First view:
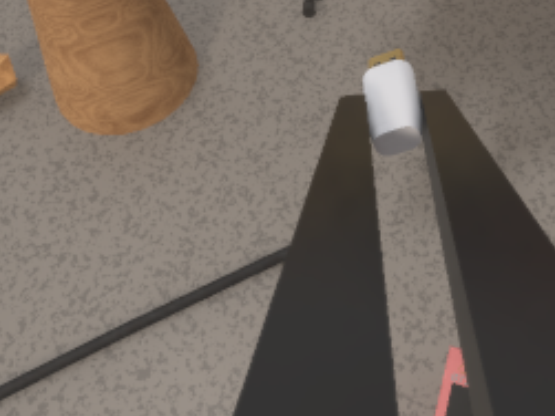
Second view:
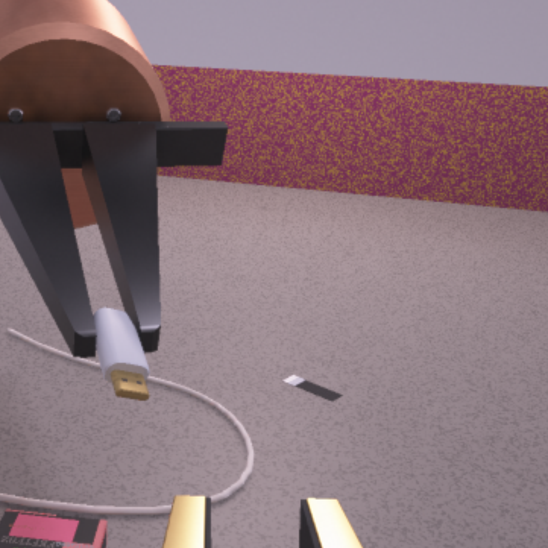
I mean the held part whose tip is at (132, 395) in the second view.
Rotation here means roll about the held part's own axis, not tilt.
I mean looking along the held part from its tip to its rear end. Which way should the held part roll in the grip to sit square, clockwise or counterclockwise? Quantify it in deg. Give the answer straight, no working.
19.2° counterclockwise
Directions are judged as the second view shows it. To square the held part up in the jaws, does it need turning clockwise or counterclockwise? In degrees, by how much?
19.2° counterclockwise
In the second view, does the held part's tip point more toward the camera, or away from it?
toward
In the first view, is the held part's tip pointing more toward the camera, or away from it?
away
